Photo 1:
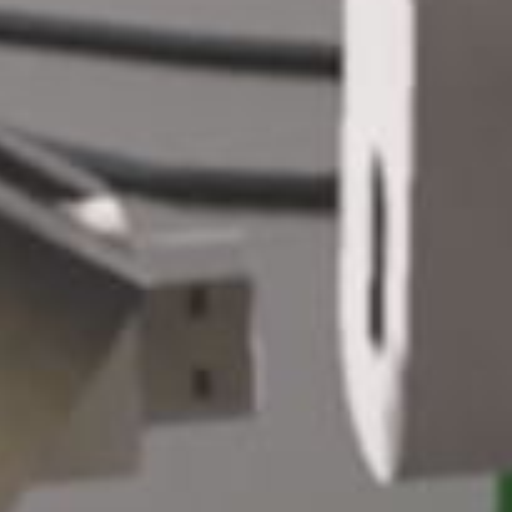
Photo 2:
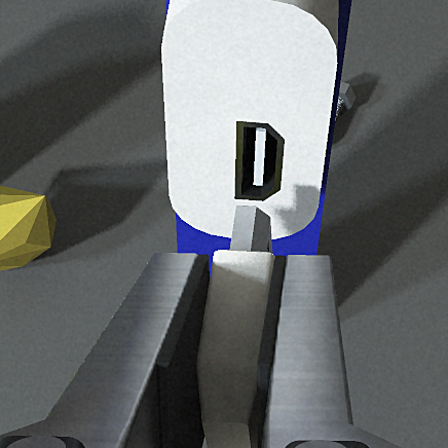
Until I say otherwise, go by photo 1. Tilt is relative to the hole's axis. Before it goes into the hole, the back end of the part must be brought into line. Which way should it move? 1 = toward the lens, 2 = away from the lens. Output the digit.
1

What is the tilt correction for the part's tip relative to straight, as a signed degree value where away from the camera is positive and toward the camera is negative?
+3°

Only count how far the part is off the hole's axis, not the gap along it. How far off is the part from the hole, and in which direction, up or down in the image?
4.5 mm down

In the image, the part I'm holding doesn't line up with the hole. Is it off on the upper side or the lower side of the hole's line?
lower

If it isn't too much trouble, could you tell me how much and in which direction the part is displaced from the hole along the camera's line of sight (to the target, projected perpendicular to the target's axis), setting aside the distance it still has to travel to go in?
1.7 mm away from the camera

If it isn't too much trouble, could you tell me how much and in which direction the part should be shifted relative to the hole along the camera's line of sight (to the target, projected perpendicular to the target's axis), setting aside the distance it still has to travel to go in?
1.7 mm toward the camera

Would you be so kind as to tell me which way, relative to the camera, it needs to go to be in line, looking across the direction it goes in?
Toward the camera
